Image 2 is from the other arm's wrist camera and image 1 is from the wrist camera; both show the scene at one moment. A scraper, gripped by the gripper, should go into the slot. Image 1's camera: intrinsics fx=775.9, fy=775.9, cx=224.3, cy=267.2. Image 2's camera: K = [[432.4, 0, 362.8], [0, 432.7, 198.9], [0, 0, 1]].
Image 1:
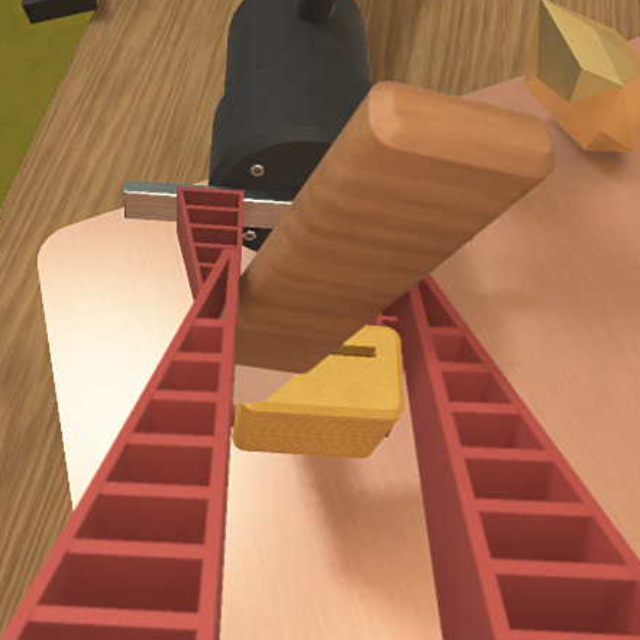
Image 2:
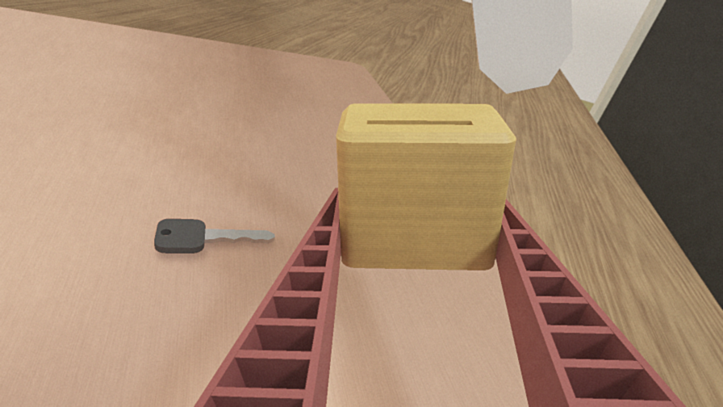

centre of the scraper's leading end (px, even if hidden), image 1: (208, 400)
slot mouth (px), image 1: (327, 349)
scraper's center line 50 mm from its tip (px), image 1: (273, 331)
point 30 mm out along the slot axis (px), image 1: (349, 296)
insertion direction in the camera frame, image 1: [-0.05, 0.49, 0.87]
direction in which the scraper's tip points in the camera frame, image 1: [-0.26, 0.41, 0.88]
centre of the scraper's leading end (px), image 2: (526, 89)
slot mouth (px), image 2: (419, 122)
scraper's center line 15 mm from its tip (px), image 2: (523, 30)
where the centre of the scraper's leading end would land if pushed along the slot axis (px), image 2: (524, 102)
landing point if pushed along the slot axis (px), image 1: (208, 405)
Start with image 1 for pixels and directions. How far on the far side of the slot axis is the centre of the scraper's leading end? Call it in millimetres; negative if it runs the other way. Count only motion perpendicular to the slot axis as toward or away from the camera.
-23
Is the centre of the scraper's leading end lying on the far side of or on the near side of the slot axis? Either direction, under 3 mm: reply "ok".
near side
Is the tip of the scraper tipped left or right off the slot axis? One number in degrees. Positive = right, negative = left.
-13
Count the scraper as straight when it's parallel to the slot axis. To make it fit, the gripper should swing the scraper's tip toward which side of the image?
Right
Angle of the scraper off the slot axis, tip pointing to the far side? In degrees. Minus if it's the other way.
1
